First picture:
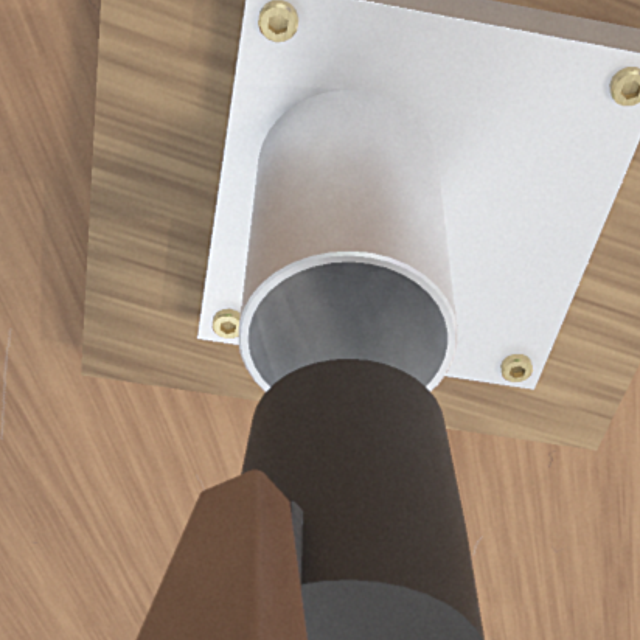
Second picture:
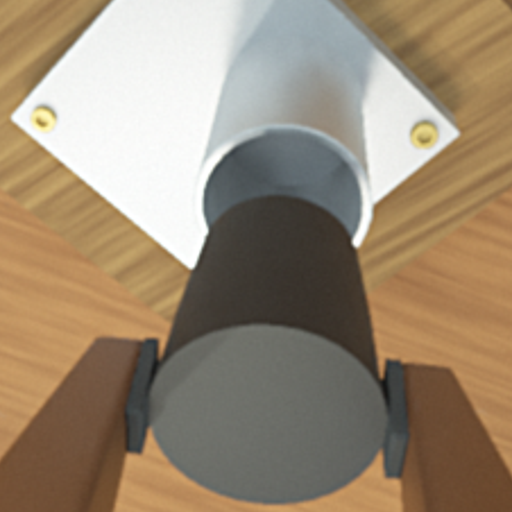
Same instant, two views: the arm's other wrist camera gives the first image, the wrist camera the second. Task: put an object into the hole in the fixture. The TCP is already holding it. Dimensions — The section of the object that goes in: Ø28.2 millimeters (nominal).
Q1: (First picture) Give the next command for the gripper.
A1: It's lined up and straight, so guide it straight in.
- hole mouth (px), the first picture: (347, 343)
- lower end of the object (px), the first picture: (348, 432)
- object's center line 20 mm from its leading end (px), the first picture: (348, 550)
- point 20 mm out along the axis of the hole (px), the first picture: (347, 441)
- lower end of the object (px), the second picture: (277, 265)
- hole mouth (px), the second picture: (281, 208)
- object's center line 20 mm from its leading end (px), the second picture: (271, 342)
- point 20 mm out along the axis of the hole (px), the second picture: (276, 269)
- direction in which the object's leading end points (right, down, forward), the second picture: [0.10, -0.53, 0.84]
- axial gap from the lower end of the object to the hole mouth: 18.5 mm
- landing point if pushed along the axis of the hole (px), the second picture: (282, 209)
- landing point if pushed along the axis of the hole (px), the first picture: (348, 342)
